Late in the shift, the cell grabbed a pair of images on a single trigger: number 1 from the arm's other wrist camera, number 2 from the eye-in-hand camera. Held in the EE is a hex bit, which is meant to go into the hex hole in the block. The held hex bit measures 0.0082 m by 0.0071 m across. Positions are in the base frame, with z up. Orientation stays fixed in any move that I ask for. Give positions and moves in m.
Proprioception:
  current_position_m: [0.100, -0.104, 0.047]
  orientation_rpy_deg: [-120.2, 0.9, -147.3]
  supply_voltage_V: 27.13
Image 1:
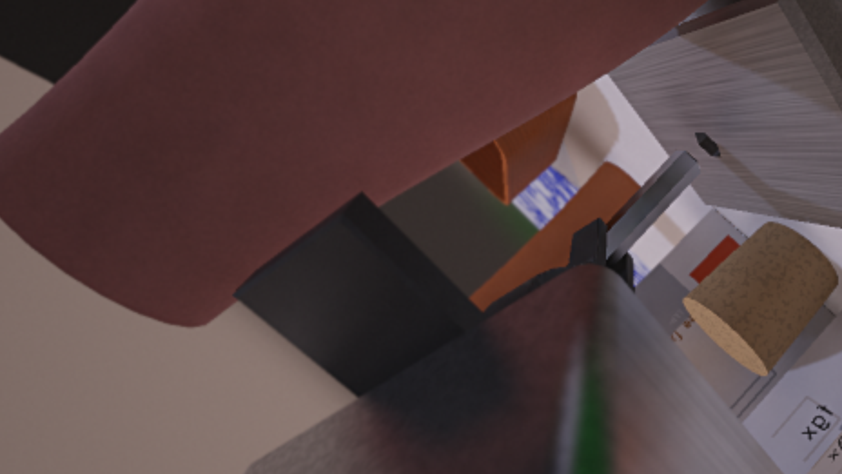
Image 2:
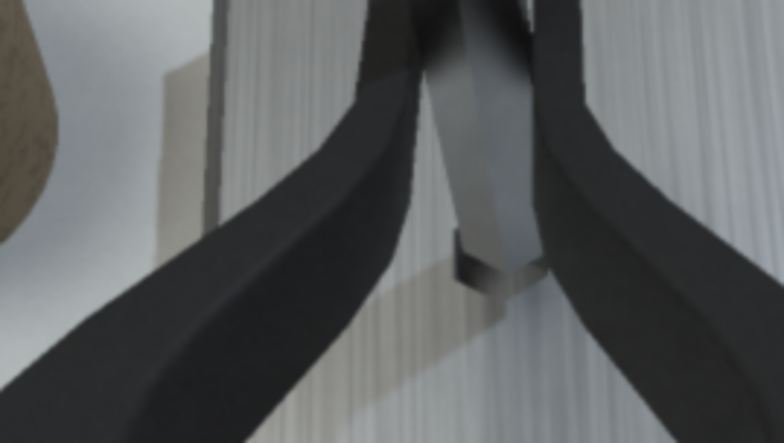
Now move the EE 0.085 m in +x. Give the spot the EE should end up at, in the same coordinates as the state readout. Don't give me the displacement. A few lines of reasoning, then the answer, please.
Now at [0.100, -0.104, 0.047]
Move by [0.085, 0.000, 0.000]
x: 0.100 + 0.085 = 0.185
y: -0.104 + 0.000 = -0.104
z: 0.047 + 0.000 = 0.047
Answer: [0.185, -0.104, 0.047]
